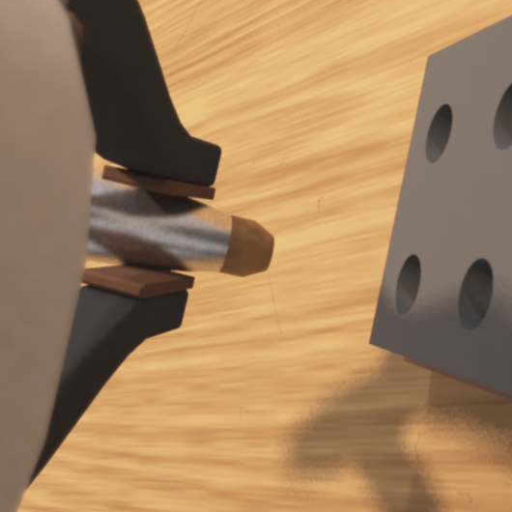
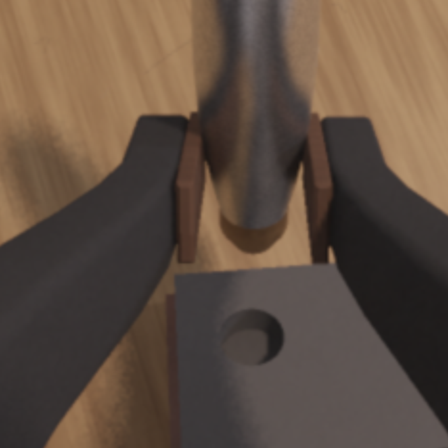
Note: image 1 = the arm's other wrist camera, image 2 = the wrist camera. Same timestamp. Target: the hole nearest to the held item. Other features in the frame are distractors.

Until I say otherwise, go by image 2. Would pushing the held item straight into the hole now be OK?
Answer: Yes. It's lined up and straight, so slide it straight in.
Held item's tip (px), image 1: (268, 253)
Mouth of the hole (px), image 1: (407, 284)
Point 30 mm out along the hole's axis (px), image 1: (249, 249)
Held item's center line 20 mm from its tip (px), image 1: (156, 228)
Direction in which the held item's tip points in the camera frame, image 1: [0.94, 0.21, 0.25]
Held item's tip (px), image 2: (253, 237)
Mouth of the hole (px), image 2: (251, 336)
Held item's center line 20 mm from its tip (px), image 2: (254, 143)
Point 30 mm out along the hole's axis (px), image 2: (252, 222)
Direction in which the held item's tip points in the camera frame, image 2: [-0.01, 0.72, 0.69]
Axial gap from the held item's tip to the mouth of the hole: 27 mm
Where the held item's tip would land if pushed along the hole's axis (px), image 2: (252, 336)
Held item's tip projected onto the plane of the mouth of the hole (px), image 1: (408, 283)
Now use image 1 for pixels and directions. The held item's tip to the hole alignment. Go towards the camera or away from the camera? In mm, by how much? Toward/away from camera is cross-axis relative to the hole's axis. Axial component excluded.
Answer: 0 mm
